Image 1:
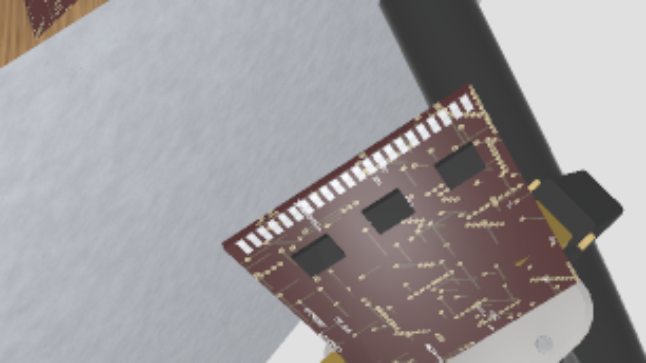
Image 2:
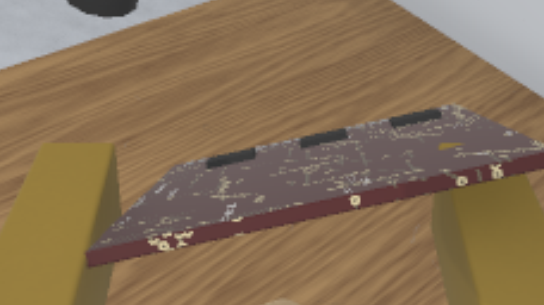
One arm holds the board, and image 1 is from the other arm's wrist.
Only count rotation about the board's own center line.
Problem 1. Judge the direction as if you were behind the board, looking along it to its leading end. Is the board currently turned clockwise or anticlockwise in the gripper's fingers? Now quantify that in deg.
13° anticlockwise
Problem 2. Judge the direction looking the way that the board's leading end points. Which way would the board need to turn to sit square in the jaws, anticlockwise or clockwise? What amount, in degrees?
13° clockwise
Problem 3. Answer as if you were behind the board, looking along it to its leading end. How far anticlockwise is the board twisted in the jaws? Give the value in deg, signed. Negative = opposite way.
+13
